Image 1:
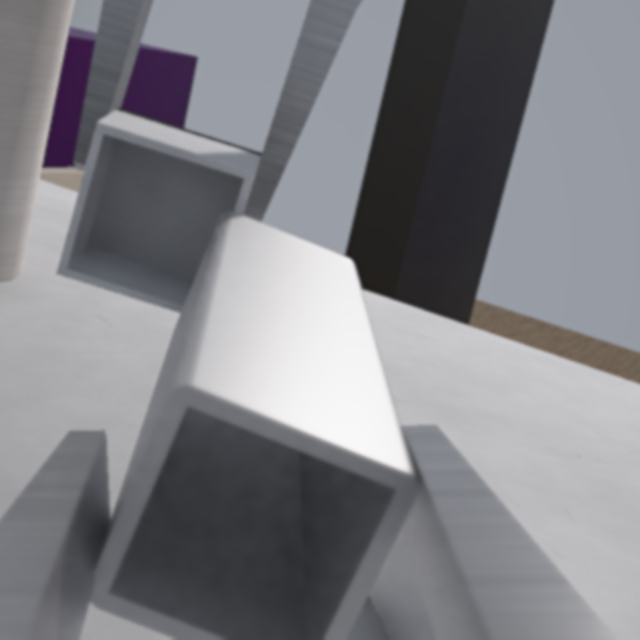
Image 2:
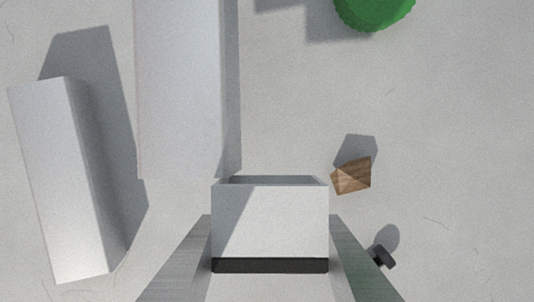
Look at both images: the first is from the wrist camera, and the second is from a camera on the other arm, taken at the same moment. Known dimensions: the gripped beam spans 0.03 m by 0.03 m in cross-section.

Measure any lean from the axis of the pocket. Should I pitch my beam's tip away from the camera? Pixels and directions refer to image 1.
No.
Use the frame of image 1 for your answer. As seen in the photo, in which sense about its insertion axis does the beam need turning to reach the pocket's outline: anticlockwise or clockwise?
anticlockwise
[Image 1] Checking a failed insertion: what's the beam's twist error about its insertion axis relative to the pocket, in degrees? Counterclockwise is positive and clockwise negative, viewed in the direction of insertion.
-5°
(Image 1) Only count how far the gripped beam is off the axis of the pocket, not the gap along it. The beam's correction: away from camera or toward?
Toward the camera.
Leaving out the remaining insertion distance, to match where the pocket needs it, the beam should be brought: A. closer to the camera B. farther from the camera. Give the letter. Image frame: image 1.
A
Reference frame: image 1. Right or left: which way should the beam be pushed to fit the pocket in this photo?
It should be pushed to the left.
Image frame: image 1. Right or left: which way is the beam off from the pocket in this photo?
It's off to the right.
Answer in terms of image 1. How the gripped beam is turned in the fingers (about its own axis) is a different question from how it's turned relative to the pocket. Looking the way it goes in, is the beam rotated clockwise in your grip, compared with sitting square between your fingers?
Yes
